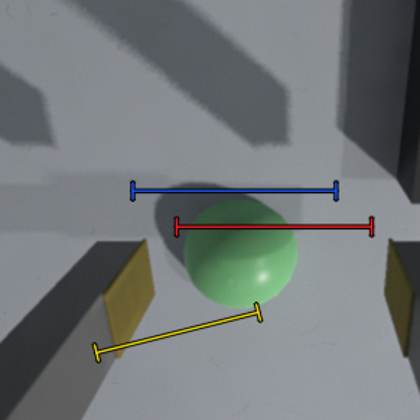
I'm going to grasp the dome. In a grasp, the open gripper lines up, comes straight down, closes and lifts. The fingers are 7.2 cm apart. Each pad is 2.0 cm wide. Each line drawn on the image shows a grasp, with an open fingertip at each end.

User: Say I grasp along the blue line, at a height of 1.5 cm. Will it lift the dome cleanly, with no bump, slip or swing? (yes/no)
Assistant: no
